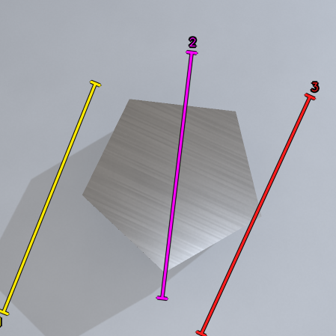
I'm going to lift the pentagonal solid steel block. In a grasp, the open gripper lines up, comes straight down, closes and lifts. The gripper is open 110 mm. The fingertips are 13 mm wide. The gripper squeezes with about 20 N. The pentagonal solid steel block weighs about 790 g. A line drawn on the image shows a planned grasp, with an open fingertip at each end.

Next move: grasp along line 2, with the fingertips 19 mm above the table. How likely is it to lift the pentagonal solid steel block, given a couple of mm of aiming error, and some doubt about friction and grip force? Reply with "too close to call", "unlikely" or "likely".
likely
